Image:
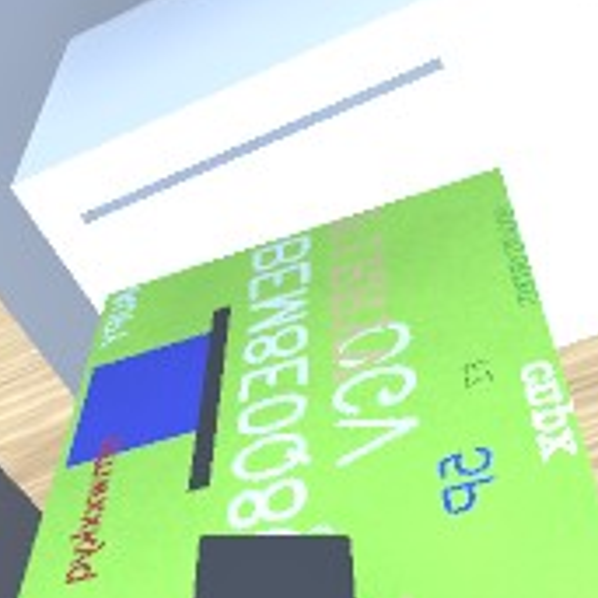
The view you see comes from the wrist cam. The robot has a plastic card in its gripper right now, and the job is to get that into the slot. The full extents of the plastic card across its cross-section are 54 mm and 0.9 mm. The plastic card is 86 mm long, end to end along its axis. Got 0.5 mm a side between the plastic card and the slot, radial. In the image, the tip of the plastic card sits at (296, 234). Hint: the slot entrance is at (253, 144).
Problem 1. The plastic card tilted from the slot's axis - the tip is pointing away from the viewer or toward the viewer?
away
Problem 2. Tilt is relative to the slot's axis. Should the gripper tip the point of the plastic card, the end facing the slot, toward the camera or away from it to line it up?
Toward the camera
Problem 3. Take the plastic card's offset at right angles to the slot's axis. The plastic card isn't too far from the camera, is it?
Yes, it is.
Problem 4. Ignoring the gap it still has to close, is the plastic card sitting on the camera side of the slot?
No
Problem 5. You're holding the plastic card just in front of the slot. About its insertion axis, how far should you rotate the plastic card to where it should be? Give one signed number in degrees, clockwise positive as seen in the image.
-4.2°
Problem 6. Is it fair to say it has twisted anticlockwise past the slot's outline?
No
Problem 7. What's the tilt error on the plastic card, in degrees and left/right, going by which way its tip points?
1.7° right
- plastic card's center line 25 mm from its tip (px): (292, 346)
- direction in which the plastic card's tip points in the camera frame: [0.03, -0.58, 0.81]
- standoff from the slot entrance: 15 mm
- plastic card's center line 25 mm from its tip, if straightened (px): (299, 352)
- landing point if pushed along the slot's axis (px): (295, 179)
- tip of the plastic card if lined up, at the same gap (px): (251, 199)
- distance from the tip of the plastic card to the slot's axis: 8 mm
